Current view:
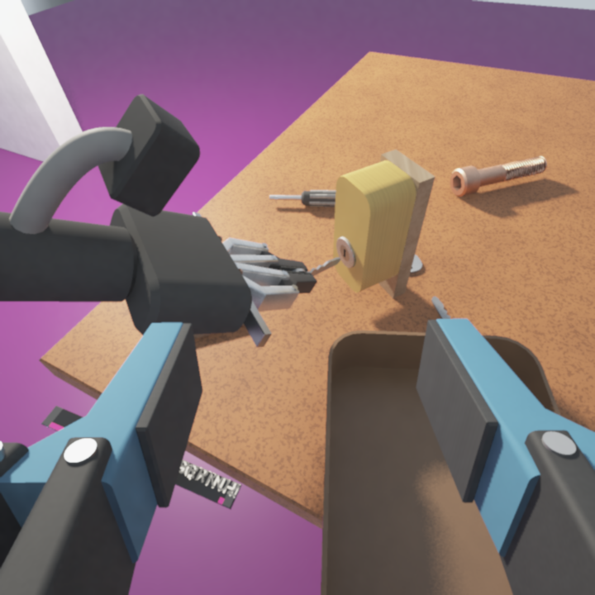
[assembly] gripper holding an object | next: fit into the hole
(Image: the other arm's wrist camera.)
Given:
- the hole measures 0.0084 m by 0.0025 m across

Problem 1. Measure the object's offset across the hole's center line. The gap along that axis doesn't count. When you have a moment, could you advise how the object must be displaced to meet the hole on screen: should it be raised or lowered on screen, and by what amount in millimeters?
Raised, 3 mm
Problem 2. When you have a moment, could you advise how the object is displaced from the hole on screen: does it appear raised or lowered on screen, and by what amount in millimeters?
Lowered, 3 mm
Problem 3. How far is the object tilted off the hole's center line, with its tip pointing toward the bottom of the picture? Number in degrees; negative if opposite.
-3
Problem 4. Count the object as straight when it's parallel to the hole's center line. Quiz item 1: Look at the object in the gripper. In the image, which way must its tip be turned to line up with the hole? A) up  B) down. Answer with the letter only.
B
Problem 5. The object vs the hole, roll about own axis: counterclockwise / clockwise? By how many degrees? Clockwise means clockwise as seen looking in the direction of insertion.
Unclear from this view: somewhere between 35° clockwise and 13° counterclockwise. A closer look or another angle would help.
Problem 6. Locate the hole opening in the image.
(344, 253)
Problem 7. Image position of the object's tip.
(339, 258)
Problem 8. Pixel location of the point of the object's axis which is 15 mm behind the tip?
(323, 266)
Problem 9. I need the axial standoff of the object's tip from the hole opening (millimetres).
5 mm
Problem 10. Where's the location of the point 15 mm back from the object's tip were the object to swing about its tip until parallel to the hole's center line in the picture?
(323, 265)
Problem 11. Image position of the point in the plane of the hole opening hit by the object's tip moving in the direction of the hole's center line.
(344, 256)
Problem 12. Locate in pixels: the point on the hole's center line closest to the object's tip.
(339, 255)
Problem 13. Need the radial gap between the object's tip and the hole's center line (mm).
4 mm
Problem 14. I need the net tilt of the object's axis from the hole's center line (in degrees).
4°
